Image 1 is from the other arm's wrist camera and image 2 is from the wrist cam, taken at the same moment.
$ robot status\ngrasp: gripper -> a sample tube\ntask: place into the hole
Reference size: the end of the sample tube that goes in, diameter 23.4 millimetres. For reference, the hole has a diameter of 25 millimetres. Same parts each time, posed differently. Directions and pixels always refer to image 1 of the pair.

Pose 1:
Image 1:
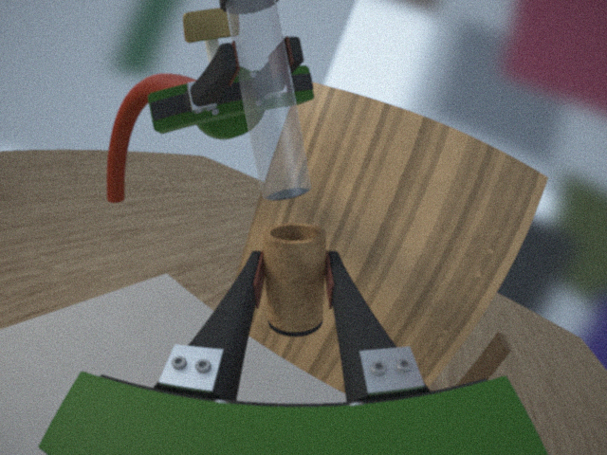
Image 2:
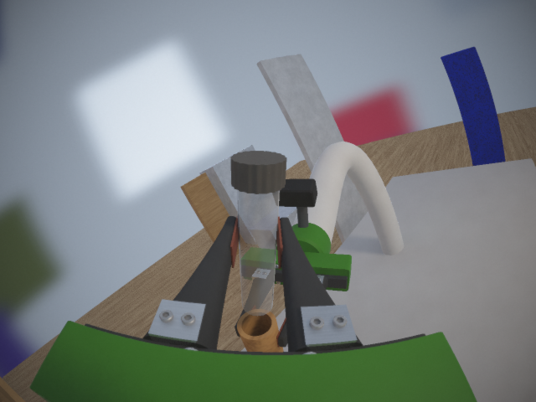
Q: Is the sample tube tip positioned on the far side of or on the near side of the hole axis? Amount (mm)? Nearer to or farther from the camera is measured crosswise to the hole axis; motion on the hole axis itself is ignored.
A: Near side, 4.0 mm
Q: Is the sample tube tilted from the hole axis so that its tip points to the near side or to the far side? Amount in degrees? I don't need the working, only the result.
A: Far side, 3°
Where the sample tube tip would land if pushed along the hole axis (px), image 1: (287, 234)
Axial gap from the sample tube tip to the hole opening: 20.6 mm

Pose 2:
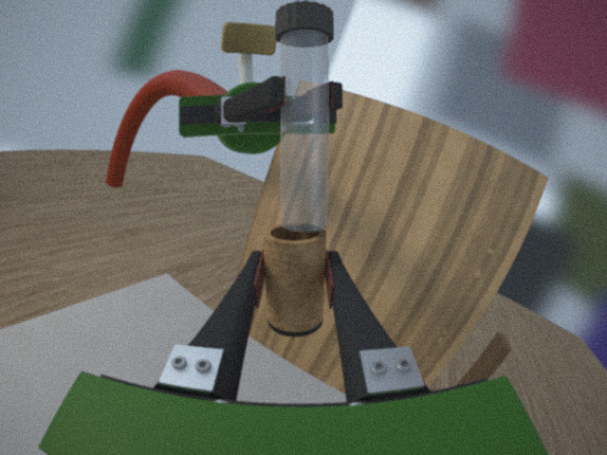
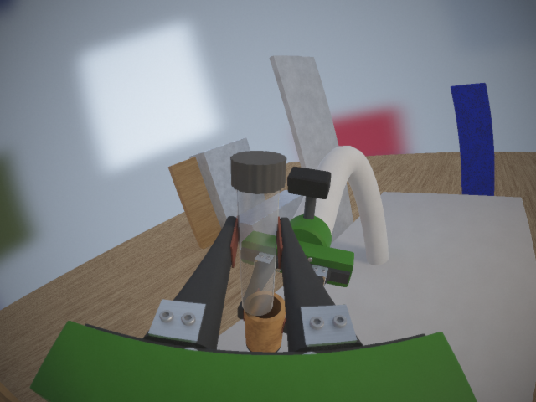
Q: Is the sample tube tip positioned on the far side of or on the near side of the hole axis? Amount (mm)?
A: Far side, 2.8 mm
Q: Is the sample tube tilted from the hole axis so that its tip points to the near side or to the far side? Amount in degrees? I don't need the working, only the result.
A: 0°
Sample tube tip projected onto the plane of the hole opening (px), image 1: (304, 230)
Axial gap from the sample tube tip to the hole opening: 2.2 mm

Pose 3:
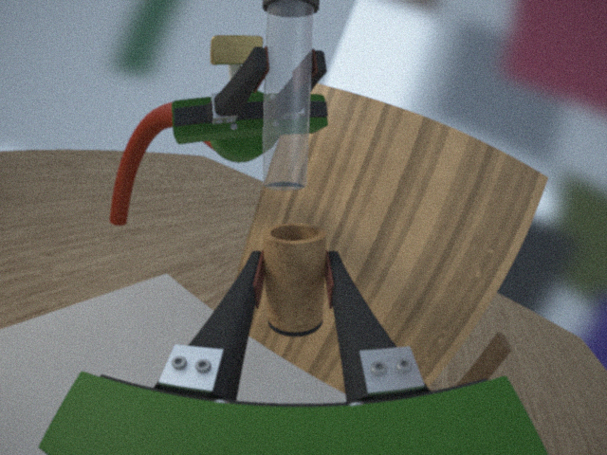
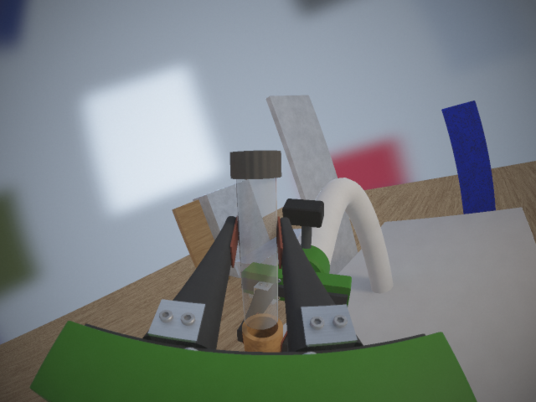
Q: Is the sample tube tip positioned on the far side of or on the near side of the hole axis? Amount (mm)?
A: Far side, 14.1 mm
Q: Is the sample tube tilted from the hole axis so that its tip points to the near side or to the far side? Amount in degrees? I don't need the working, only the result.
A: Far side, 6°
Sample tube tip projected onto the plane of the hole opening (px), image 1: (285, 224)
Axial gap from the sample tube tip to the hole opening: 21.6 mm

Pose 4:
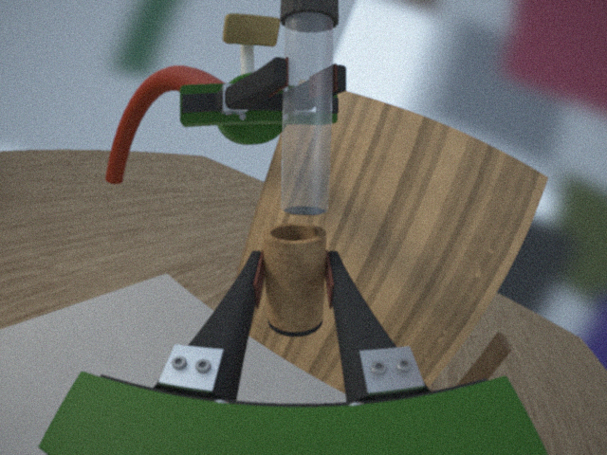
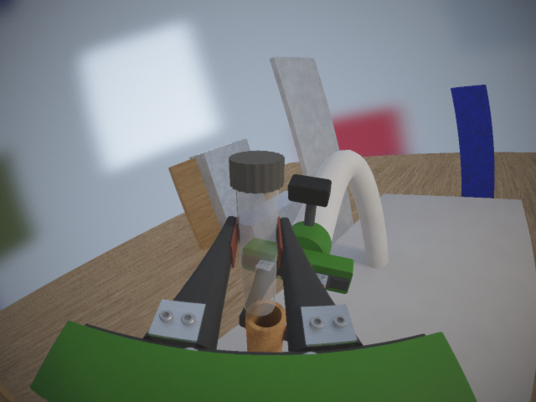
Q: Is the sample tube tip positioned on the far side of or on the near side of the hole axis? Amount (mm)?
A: Far side, 1.1 mm
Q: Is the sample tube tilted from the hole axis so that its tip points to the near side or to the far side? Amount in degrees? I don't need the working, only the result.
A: 0°
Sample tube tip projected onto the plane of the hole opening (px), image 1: (304, 231)
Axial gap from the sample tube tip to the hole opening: 11.1 mm

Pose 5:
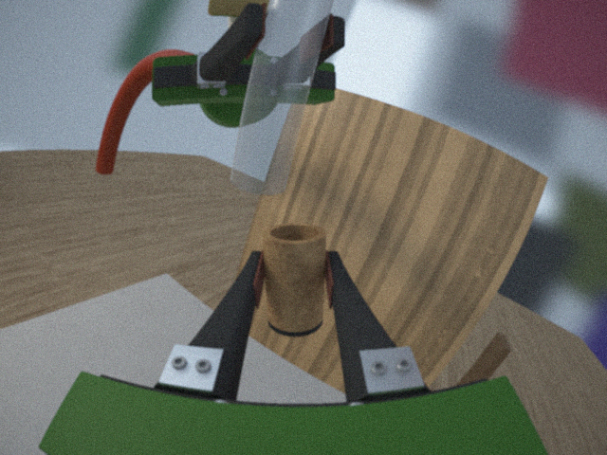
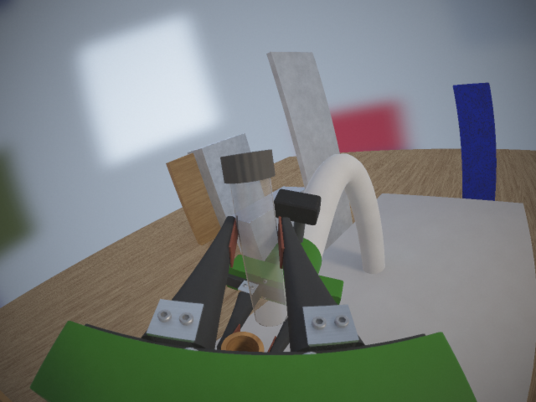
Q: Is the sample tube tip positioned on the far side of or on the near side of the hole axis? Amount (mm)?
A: Near side, 17.9 mm
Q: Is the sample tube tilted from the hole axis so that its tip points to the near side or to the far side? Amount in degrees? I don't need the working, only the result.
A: Far side, 11°
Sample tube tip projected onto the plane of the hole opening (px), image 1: (260, 245)
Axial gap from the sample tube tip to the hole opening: 27.1 mm
